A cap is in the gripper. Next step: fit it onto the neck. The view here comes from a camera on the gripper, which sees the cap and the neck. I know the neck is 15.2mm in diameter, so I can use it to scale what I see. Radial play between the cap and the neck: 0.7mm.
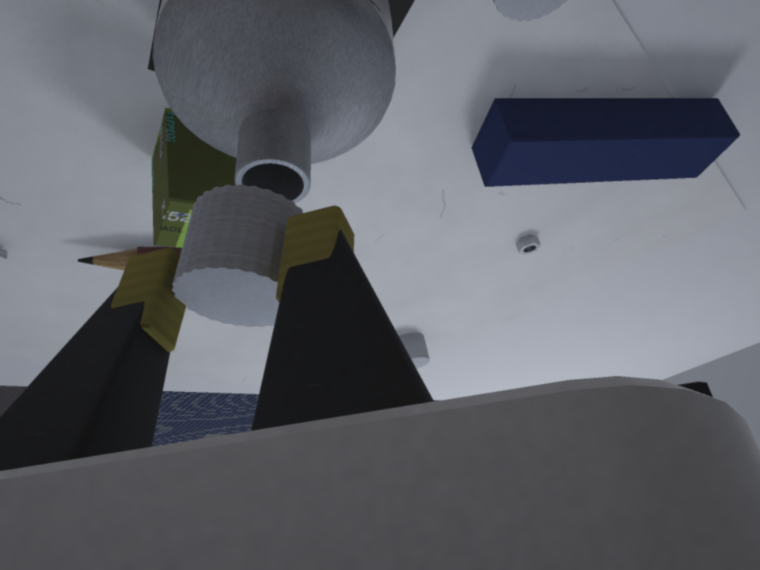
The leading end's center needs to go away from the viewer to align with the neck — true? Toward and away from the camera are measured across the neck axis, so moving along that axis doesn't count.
yes
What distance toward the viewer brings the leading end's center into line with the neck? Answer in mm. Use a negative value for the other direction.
-1.2
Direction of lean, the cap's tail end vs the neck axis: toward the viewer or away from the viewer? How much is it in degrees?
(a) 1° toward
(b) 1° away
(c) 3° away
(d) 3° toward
c
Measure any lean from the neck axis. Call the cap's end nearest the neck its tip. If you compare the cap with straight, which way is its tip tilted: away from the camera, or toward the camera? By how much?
Toward the camera, 3 degrees
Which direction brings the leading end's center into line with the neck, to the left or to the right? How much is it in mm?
right, 3.5 mm
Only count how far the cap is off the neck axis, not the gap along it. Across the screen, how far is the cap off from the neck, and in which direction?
3.5 mm to the left
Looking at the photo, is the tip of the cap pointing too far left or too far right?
It's pointing too far right.
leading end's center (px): x=252, y=221
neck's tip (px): x=273, y=184
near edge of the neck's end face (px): x=275, y=158
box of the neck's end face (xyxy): [234, 158, 310, 207]
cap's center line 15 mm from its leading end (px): x=238, y=290
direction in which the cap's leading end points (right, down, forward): [0.06, -0.87, 0.49]
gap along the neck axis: 10.7 mm
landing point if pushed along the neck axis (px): x=255, y=178
